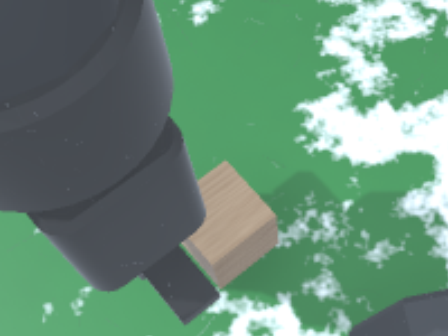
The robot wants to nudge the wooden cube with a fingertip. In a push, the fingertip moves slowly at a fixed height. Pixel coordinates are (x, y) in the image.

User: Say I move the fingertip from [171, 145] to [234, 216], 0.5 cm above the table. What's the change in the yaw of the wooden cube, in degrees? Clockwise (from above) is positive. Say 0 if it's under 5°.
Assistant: 32
